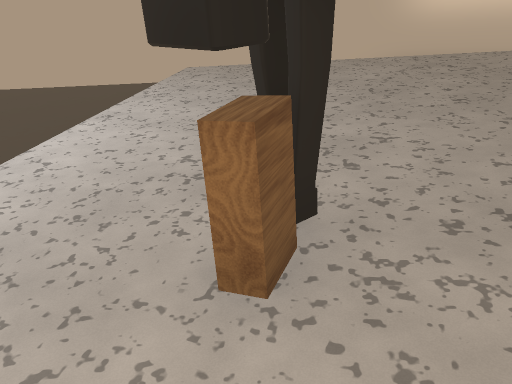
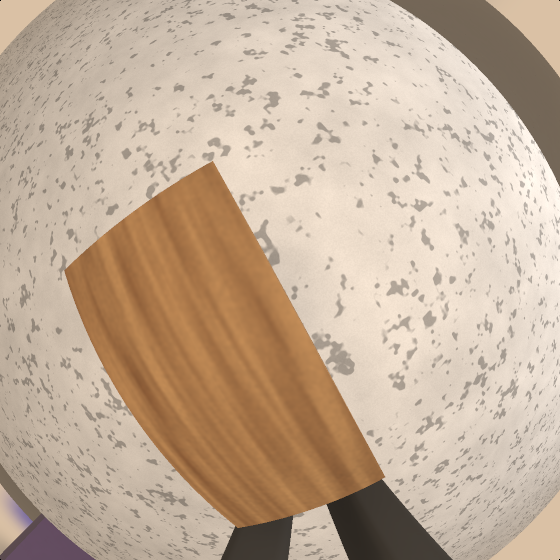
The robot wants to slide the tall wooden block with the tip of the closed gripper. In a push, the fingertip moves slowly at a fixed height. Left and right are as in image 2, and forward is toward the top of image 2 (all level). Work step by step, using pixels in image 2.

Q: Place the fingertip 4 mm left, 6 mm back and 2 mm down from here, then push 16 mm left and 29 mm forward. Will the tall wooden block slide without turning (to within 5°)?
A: Center of mass: [252, 328]
Path: [288, 412] to [252, 354]
Looking along the push, its line passes 12 mm left of the center of mass.
Pushing on the left turns it clockwise.
Answer: No
